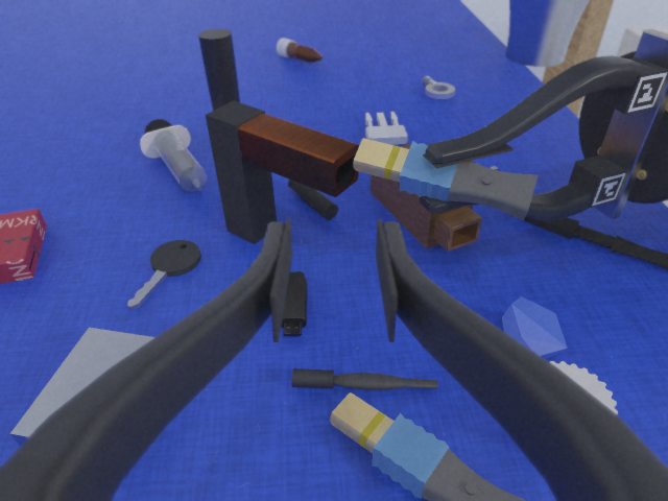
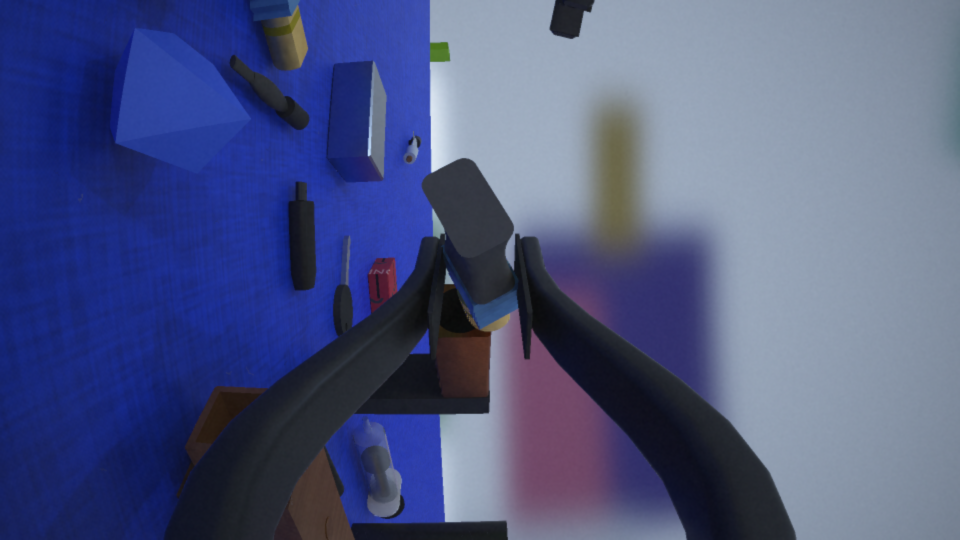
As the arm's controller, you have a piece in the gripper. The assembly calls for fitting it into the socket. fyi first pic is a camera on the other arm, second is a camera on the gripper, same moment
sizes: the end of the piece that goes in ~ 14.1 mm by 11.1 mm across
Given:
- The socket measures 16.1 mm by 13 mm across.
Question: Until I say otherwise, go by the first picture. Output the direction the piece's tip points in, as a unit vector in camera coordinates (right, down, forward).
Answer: [-0.93, -0.29, 0.24]

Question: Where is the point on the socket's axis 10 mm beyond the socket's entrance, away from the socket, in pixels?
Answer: (365, 178)

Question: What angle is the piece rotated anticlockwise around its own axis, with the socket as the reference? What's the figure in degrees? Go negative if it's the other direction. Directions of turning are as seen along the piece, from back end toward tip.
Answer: +26.6

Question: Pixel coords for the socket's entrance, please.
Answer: (346, 171)

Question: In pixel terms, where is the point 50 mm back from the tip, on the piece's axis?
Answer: (474, 183)

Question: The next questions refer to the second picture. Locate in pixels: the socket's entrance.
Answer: (460, 309)

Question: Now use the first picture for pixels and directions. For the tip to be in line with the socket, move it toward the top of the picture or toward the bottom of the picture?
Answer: down

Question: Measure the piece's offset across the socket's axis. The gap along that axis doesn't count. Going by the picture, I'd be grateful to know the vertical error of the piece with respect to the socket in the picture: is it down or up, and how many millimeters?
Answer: Up, 9 mm

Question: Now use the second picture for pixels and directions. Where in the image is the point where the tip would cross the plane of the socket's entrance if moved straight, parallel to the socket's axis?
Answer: (488, 316)

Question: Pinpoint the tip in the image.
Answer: (488, 309)

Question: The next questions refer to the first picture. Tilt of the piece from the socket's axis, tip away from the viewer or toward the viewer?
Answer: toward

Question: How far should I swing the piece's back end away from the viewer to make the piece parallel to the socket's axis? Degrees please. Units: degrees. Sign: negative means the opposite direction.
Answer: -14.1

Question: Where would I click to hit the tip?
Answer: (358, 154)

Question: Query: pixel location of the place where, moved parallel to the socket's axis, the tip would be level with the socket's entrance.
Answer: (349, 151)

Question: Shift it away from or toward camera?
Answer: Away

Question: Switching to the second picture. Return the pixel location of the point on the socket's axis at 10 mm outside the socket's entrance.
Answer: (458, 293)

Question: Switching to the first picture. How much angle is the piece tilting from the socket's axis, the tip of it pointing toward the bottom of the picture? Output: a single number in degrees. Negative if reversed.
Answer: +4.6

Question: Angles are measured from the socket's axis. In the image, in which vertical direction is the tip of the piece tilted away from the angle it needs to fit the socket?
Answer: Down

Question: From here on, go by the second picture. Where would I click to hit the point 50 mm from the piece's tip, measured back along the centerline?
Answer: (476, 251)

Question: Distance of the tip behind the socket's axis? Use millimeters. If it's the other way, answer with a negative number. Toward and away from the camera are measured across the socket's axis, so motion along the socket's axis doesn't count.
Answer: -2

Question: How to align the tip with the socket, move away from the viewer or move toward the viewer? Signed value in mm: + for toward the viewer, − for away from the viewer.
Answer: -2
